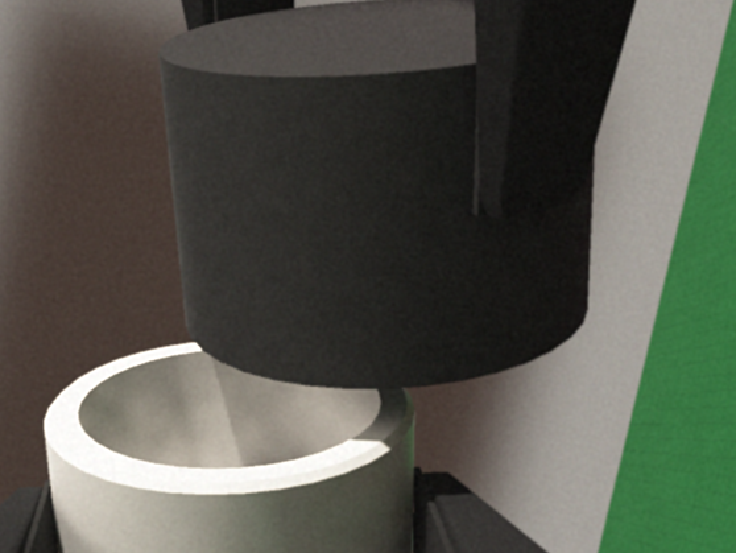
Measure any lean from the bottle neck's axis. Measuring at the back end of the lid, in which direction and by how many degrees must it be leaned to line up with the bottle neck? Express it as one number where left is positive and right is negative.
-2.0°

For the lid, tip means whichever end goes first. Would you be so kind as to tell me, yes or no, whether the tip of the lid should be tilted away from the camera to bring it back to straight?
No

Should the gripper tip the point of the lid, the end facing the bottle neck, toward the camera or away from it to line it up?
Toward the camera

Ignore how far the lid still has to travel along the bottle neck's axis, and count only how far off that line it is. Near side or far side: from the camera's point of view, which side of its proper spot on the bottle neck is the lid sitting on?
Far side

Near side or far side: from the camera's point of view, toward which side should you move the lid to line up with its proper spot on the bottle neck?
Near side

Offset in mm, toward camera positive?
-10.5 mm

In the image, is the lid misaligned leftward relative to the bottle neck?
No

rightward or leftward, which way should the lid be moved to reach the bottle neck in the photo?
leftward
